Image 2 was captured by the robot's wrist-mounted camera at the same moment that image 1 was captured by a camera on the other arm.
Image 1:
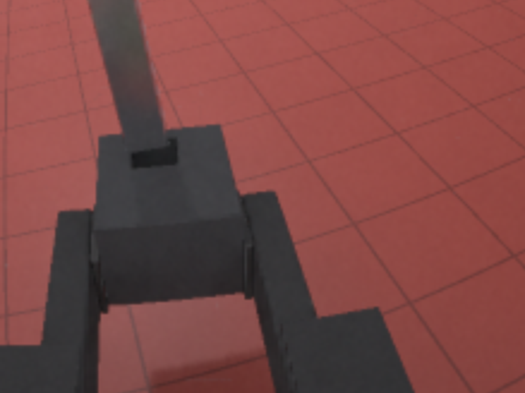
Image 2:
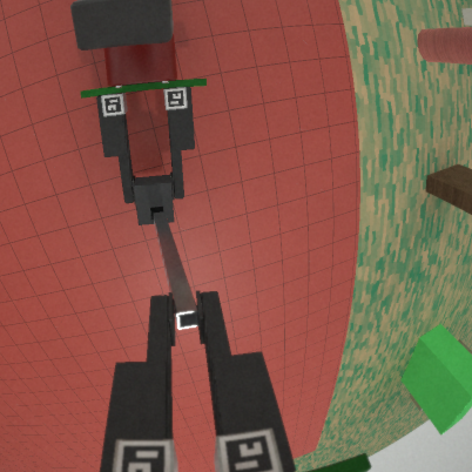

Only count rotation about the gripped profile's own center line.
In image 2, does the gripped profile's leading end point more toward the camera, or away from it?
away
